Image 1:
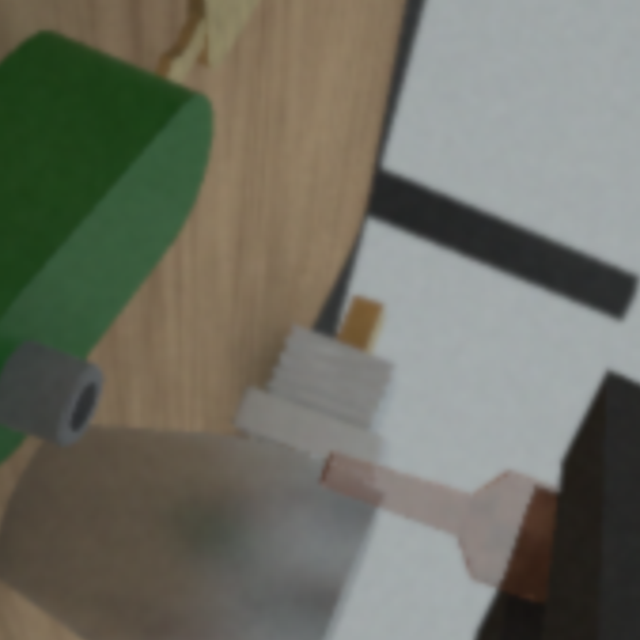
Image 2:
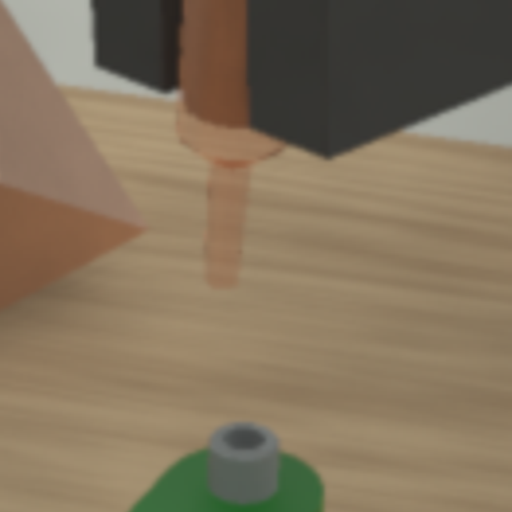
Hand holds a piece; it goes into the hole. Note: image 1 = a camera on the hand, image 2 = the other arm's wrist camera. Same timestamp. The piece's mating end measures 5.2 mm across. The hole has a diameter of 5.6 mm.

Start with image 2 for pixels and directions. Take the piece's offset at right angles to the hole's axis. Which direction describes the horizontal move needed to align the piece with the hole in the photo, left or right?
Right

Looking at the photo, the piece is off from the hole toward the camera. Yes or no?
Yes

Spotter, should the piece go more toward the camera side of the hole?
No

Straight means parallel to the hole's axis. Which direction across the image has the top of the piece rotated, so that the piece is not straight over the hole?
Right
